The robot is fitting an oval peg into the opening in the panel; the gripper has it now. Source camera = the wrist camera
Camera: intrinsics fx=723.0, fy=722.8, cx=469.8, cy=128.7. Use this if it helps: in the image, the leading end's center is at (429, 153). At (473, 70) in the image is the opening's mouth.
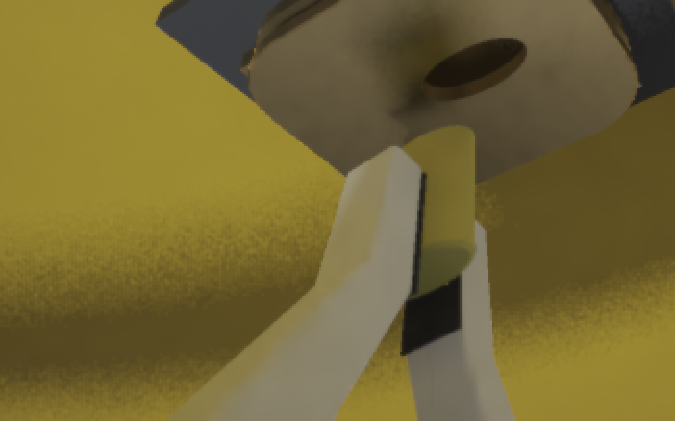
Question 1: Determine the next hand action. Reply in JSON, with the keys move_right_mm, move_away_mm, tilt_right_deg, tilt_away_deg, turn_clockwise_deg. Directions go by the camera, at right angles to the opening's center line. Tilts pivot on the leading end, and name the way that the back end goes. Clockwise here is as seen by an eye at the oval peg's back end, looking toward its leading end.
{"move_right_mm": 9.0, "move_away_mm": -13.9, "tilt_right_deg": 2, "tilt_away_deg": 10, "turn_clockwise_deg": 3}

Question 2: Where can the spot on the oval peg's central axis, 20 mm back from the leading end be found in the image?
(423, 224)

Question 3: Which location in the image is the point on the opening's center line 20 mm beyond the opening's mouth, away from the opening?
(476, 148)

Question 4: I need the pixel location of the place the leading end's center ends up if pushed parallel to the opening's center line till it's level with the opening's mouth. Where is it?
(429, 120)
